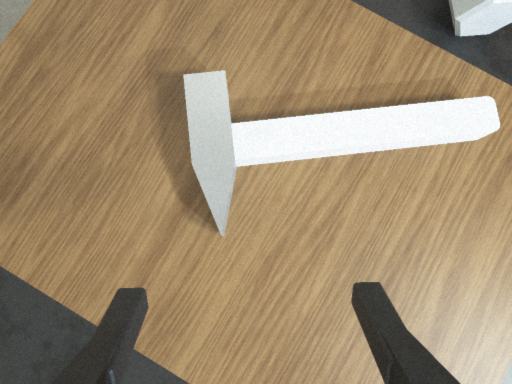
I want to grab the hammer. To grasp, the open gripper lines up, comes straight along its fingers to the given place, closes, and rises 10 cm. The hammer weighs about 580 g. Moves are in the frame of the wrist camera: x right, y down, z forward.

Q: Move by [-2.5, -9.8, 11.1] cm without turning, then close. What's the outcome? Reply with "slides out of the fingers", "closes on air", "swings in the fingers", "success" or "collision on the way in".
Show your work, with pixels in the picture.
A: Open fingertips: [160, 82] and [262, 81]
Their height above the table: 4.9 cm
Way in: clear.
Between the pads: nothing. They close 2.2 cm short of it.
Answer: closes on air

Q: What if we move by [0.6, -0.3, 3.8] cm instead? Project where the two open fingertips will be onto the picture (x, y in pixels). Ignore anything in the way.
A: [191, 264] and [343, 261]

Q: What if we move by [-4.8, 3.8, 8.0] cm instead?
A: [101, 327] and [220, 324]

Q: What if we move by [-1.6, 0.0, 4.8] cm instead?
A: [143, 265] and [286, 262]

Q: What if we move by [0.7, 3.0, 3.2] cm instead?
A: [190, 350] and [348, 345]
